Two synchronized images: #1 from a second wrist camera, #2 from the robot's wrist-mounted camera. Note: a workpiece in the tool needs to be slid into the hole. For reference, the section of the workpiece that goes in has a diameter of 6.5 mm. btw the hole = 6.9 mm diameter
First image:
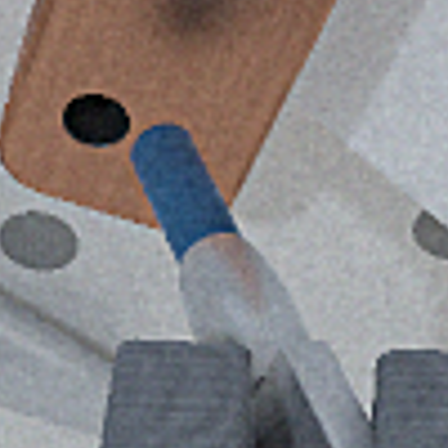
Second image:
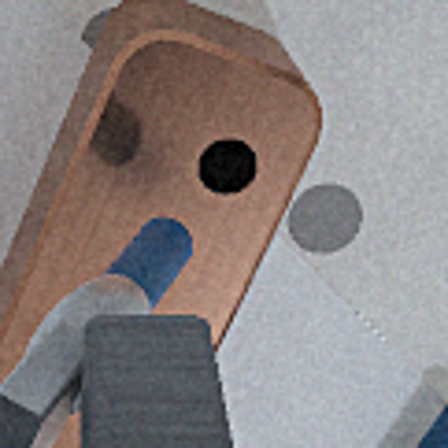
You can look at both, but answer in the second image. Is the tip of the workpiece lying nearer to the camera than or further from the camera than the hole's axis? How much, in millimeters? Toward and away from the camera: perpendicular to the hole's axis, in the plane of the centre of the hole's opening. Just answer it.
3 mm further
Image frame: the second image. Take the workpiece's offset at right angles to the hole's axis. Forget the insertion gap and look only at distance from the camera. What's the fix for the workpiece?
Move it toward the camera.
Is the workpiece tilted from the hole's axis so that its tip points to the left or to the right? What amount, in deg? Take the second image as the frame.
21° right
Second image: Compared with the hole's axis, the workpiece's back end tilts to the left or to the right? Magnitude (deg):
21° left
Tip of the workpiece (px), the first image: (160, 148)
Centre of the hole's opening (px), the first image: (95, 121)
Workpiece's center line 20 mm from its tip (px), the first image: (225, 282)
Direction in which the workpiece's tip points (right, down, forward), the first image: [-0.38, -0.62, 0.69]
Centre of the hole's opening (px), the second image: (227, 167)
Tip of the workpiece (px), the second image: (166, 242)
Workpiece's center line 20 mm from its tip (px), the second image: (108, 316)
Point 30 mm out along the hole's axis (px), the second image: (268, 269)
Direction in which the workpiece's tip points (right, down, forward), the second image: [0.35, -0.20, 0.92]
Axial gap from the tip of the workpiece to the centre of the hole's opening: 10 mm
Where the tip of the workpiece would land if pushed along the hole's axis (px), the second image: (159, 208)
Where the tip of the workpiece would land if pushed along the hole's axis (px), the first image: (170, 83)
